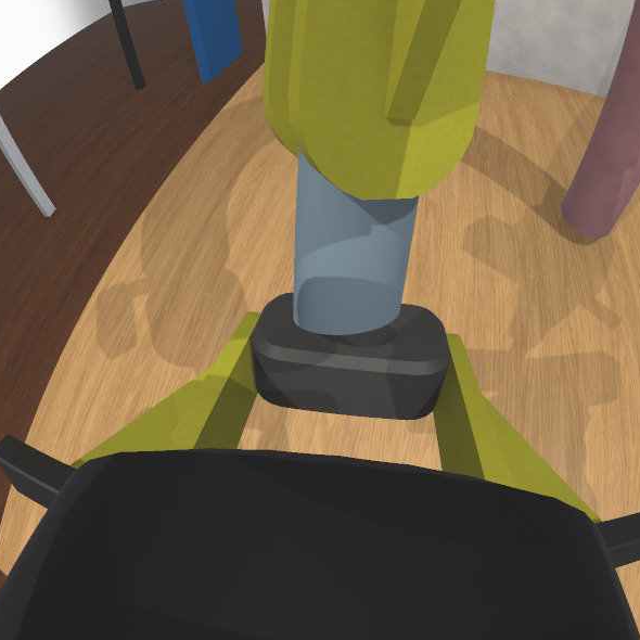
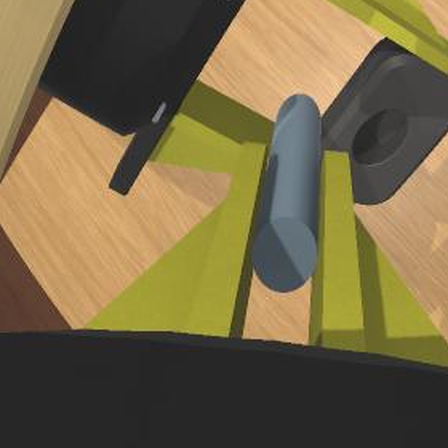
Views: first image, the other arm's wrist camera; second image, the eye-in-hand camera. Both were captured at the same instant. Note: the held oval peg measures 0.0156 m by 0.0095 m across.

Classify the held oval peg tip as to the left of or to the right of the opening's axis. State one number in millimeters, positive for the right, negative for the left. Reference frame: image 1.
-1.6
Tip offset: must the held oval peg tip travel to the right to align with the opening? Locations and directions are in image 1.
Yes
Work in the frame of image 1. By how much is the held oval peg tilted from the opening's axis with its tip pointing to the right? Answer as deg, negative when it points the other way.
0
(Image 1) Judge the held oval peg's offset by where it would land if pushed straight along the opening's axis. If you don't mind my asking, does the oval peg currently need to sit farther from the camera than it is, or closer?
farther
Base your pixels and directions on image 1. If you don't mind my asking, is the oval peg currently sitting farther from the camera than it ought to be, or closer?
closer
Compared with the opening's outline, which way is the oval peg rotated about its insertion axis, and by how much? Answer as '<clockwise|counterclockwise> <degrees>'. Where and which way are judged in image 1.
counterclockwise 27
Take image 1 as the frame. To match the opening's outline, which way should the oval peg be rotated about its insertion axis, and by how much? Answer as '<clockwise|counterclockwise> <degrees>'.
clockwise 27
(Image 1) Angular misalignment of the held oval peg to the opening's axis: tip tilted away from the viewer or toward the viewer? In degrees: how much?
0 degrees
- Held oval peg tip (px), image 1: x=348, y=312
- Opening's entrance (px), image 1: x=356, y=329
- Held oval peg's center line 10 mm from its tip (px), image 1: x=355, y=246
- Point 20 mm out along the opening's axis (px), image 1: x=365, y=245
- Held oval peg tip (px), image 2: x=298, y=126
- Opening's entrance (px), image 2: x=380, y=138
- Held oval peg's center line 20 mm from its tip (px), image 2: x=292, y=182
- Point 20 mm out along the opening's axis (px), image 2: x=387, y=184
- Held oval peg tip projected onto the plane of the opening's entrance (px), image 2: x=302, y=85
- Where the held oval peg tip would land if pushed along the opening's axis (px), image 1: x=339, y=410
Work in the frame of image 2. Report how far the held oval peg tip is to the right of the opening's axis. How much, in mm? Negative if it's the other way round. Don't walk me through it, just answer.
-18.4
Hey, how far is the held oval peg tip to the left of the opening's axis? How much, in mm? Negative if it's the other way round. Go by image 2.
18.4
